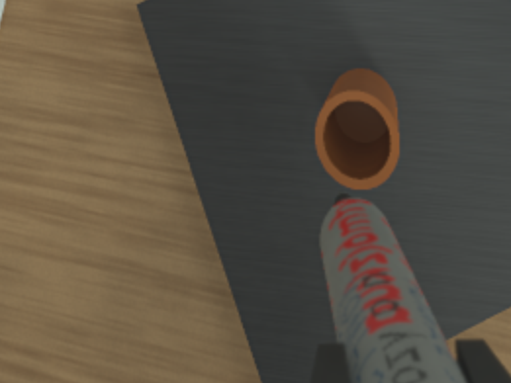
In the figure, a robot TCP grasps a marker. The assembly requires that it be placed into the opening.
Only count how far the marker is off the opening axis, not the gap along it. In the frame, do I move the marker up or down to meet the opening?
up

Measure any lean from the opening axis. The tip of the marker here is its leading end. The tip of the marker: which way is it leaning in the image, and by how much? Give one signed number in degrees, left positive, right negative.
9°

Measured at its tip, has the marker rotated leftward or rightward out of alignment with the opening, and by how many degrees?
Leftward, 9°

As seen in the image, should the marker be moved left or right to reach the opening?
Right

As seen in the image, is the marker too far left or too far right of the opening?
Too far left
